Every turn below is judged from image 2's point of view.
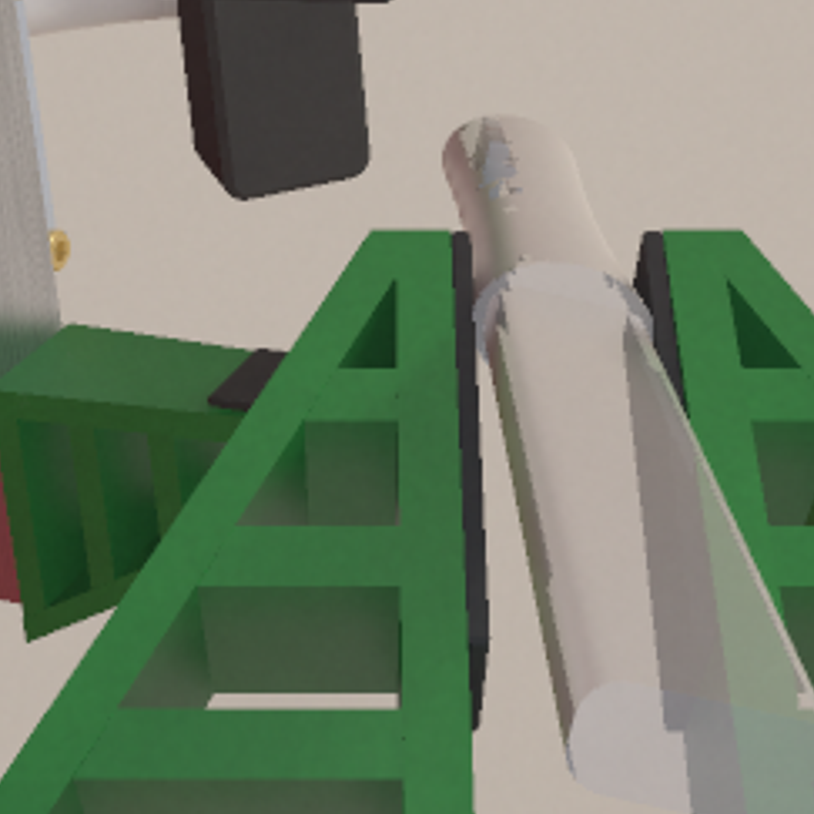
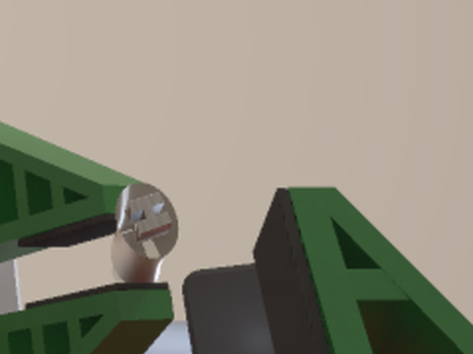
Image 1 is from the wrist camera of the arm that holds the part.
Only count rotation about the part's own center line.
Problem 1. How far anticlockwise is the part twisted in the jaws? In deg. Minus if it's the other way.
13
